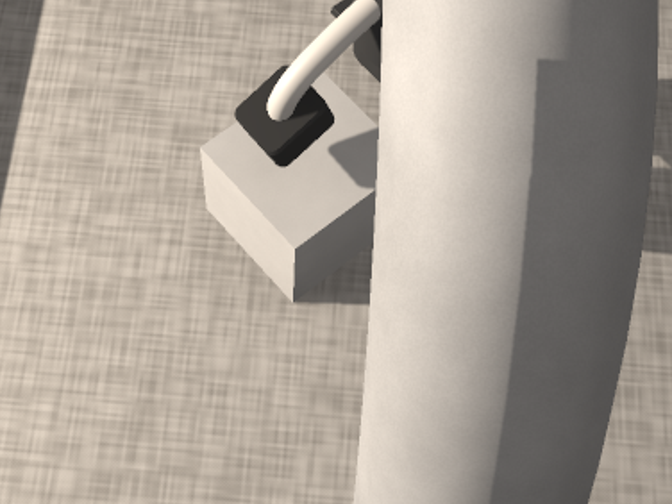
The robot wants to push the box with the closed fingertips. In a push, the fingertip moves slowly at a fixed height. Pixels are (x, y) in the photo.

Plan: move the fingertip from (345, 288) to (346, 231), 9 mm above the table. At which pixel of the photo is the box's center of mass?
(305, 186)

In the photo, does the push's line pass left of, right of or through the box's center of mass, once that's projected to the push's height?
Right of it

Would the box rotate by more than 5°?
Yes
